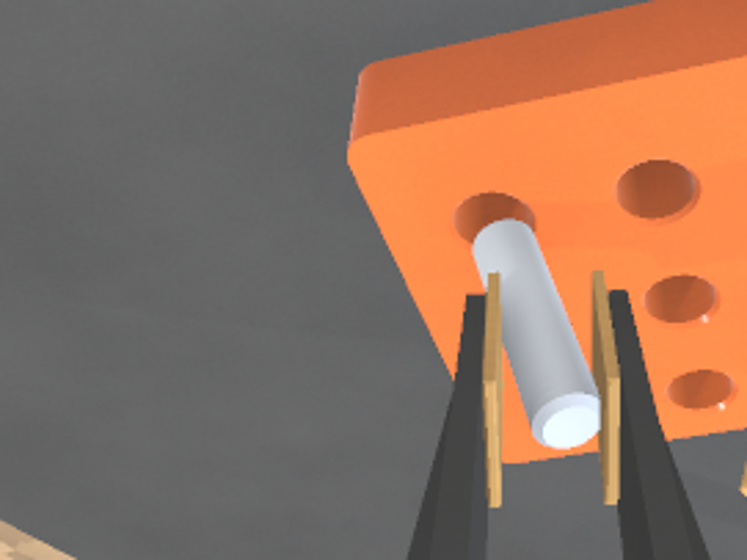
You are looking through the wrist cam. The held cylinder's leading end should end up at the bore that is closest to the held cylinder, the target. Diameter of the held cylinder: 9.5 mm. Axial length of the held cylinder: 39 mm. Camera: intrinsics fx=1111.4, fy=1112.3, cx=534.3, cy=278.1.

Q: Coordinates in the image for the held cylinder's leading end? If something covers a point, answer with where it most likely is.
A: (502, 241)
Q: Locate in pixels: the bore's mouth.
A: (492, 224)
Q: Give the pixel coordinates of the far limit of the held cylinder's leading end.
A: (502, 260)
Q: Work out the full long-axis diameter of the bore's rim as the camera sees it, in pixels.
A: 78 px
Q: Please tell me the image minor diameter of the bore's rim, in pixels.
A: 56 px
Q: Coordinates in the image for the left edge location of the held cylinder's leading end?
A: (478, 244)
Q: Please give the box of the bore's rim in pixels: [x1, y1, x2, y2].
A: [453, 196, 531, 252]
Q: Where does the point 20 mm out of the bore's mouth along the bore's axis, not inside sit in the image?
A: (491, 325)
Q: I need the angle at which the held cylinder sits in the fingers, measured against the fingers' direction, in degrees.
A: 18 degrees
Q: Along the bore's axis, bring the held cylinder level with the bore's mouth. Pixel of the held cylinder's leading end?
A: (502, 224)
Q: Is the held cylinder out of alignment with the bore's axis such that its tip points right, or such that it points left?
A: left
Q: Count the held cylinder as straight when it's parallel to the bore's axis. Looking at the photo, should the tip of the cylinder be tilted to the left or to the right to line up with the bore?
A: To the right.
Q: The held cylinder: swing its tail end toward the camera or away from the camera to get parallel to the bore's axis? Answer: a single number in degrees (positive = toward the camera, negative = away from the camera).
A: -8
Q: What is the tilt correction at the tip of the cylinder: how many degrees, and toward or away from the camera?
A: 8° toward the camera
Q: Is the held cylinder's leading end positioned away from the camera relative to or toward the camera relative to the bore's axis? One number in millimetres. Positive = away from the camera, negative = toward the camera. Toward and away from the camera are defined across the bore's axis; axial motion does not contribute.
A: 0
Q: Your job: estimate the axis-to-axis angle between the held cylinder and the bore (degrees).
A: 15 degrees
